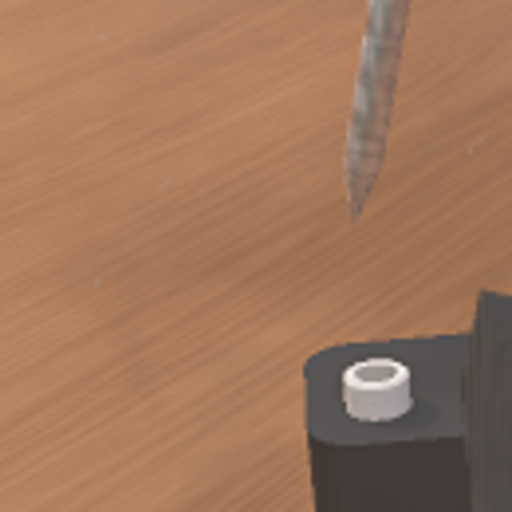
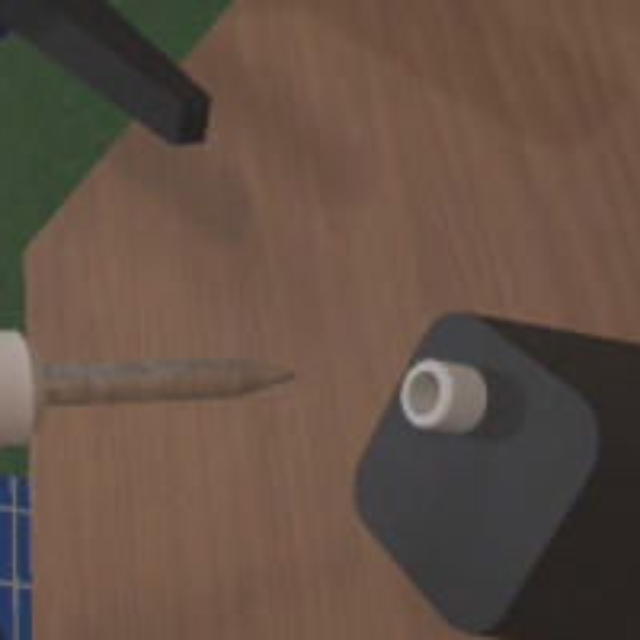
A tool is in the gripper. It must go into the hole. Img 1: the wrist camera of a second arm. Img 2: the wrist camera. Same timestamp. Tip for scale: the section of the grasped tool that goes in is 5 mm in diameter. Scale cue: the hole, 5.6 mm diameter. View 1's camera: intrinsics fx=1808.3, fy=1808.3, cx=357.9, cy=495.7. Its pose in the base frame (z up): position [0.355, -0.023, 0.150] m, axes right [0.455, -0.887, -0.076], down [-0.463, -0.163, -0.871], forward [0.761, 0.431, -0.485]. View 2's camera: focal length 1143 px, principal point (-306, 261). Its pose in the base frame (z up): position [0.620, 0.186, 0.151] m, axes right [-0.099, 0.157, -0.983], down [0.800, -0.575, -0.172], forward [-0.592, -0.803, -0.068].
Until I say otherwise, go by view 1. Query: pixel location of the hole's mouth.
(376, 372)
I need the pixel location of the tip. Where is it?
(353, 221)
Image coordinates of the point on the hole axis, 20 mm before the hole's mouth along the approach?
(364, 226)
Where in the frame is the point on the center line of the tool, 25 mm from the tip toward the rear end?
(386, 23)
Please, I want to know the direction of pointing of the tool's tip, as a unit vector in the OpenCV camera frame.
[-0.16, 0.87, 0.46]
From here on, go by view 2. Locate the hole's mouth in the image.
(423, 393)
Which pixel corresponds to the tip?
(295, 374)
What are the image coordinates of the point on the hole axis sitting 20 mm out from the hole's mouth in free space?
(269, 366)
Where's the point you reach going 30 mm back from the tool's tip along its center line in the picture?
(40, 386)
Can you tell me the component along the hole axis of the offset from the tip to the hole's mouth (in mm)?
19.3 mm
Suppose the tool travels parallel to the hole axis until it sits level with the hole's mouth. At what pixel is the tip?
(448, 401)
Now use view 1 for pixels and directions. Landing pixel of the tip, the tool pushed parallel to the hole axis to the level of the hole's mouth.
(364, 360)
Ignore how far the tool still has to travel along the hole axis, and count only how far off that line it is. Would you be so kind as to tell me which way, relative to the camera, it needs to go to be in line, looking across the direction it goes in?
Toward the camera
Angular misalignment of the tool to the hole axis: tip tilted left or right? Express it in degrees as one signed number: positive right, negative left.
-13.6
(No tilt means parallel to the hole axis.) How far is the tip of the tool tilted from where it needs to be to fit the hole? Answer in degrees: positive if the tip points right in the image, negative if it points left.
-13.6°
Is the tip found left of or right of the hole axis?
left
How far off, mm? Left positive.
1.4 mm
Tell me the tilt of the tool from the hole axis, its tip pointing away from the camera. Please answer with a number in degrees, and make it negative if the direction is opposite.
-0.9
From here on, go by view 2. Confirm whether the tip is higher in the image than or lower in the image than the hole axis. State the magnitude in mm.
lower, 0.5 mm
